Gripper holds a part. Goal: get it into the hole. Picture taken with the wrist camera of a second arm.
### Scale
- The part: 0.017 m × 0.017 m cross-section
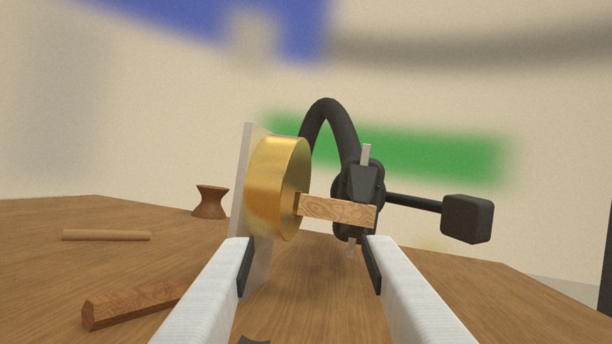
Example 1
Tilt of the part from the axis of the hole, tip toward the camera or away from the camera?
toward
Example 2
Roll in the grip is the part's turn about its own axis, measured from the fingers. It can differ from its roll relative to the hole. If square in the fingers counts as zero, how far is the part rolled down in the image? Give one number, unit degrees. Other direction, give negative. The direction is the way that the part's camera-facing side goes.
-5
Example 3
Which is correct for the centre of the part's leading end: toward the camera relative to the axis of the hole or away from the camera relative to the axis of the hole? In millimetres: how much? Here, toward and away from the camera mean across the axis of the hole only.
Can't tell exactly from this view: somewhere between 4.0 mm toward and 10.0 mm away. I'd look again from closer, or from another side.
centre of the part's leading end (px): [300, 203]
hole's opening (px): [296, 203]
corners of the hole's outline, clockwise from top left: [295, 192], [301, 191], [298, 214], [291, 216]
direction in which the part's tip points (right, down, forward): [-0.98, -0.16, 0.14]
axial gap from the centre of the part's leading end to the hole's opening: 1.1 mm
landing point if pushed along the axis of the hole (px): [299, 203]
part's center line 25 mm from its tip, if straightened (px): [329, 208]
